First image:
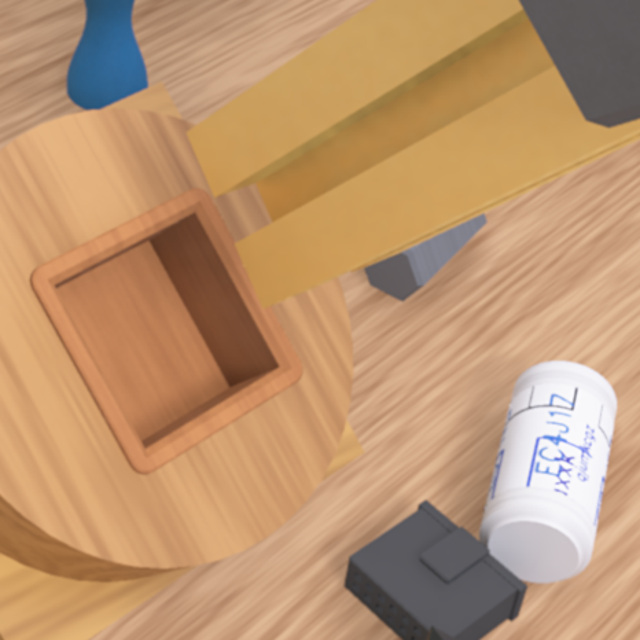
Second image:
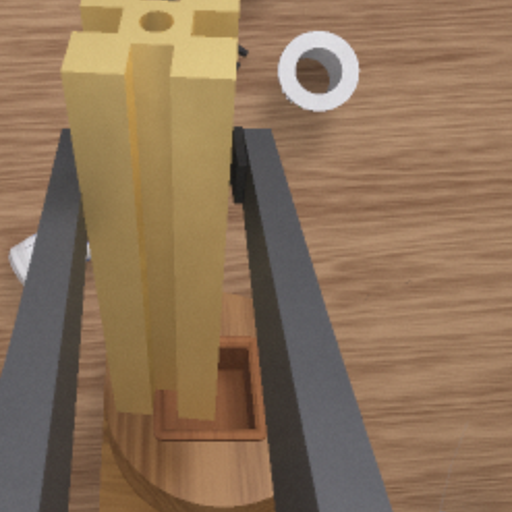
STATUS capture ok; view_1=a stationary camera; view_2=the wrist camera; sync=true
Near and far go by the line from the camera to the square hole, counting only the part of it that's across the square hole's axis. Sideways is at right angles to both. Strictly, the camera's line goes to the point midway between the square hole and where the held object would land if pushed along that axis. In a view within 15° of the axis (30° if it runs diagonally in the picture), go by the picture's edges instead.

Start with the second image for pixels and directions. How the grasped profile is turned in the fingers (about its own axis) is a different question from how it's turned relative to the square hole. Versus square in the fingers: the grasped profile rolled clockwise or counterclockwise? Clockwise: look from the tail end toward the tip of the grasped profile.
Clockwise
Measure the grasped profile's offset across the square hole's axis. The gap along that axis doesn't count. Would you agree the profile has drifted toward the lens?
Yes
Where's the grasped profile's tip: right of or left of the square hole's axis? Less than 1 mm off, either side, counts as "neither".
Left
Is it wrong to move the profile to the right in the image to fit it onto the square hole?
No
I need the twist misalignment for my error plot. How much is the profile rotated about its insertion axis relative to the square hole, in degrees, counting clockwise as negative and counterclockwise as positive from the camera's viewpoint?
-6°
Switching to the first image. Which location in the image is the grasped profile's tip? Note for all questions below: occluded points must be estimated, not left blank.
x=296, y=194
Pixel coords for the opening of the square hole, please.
x=174, y=325
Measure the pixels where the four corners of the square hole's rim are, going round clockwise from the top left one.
x=57, y=283, x=198, y=209, x=283, y=365, x=148, y=447
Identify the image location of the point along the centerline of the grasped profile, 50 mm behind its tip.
x=492, y=82
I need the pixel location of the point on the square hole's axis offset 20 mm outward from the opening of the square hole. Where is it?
x=229, y=297
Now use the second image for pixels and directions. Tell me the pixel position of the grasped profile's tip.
x=169, y=370
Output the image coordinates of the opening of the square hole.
x=208, y=384
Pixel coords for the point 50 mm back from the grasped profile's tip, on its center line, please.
x=166, y=283
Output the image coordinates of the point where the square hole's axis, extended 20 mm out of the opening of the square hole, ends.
x=211, y=357
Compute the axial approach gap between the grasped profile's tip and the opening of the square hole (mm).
29.7 mm
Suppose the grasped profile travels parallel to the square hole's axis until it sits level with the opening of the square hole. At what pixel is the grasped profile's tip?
x=168, y=410
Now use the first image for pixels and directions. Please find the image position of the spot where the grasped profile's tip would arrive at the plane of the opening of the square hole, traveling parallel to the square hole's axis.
x=210, y=243
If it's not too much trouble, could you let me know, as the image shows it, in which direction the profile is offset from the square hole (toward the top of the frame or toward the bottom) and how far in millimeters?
Toward the top of the frame, 9.5 mm
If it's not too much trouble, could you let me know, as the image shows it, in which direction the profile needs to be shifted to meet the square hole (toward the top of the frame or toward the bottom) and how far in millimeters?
Toward the bottom of the frame, 9.5 mm
